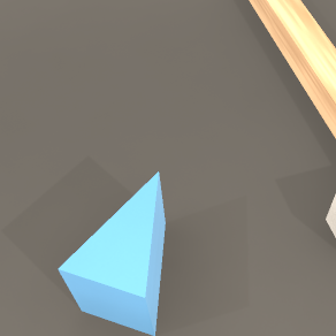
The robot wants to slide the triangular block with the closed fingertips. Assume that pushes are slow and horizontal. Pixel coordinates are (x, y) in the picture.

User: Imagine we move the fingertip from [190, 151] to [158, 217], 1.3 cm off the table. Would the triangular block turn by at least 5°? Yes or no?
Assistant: No
